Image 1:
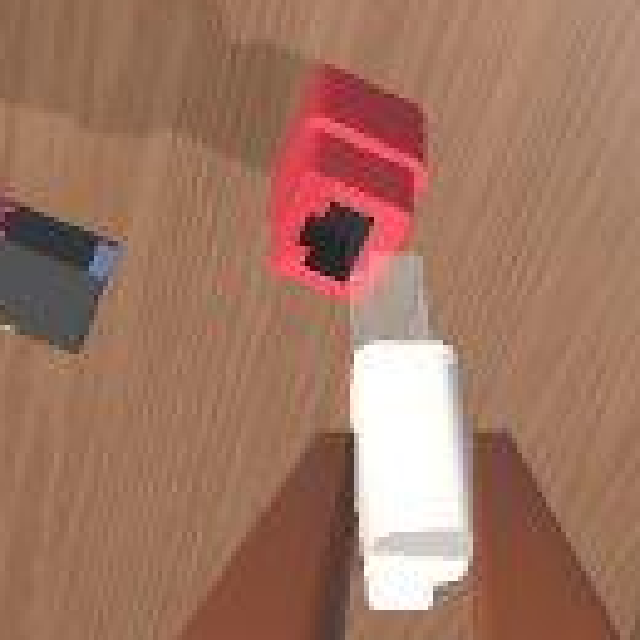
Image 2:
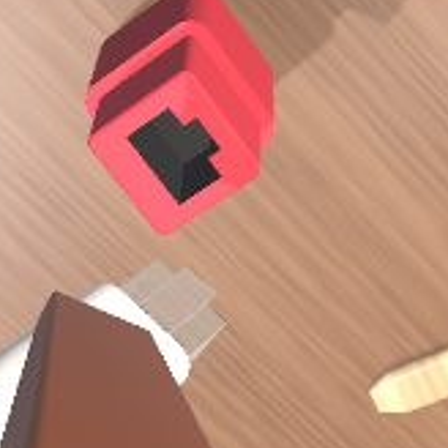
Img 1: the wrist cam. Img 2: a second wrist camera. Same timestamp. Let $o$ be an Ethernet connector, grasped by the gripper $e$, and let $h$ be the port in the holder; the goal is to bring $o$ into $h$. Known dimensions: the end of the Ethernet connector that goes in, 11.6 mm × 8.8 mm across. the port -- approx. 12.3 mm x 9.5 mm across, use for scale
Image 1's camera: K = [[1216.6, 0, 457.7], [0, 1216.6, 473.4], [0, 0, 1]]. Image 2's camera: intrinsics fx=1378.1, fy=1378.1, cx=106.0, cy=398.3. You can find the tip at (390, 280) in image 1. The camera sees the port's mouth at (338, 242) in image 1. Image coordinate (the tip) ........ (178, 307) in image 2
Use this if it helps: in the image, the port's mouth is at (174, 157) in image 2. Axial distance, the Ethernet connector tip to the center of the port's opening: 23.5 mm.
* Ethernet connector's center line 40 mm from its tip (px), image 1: (418, 547)
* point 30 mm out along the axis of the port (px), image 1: (326, 348)
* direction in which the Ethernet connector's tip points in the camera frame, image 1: [-0.11, -0.87, 0.48]
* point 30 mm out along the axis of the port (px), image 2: (161, 253)
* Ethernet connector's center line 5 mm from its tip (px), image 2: (161, 321)
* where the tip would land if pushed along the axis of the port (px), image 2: (186, 228)
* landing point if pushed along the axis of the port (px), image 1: (393, 203)
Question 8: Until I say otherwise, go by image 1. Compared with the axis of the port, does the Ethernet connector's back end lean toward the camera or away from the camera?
away
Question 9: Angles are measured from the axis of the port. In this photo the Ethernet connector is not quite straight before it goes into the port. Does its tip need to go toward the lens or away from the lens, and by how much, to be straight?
Away from the lens, 22°
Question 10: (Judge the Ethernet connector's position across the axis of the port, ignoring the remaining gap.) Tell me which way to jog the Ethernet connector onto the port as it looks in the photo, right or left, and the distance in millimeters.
Left, 8 millimeters
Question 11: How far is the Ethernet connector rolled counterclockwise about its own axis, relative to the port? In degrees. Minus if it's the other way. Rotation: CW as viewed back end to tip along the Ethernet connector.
19
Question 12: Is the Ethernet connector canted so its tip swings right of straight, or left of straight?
Left
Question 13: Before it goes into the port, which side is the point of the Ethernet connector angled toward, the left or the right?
It's angled toward the left.
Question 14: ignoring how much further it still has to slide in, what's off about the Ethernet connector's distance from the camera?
it's too close
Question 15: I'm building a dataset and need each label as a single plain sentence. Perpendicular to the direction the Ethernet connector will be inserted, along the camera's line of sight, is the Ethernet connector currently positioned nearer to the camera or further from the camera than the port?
It is positioned nearer to the camera.
